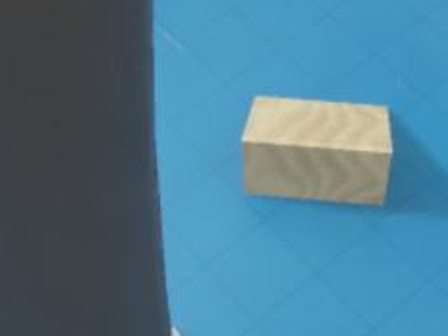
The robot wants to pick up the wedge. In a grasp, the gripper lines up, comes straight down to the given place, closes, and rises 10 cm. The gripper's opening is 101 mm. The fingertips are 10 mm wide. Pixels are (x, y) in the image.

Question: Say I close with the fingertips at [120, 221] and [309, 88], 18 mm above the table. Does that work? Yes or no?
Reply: No
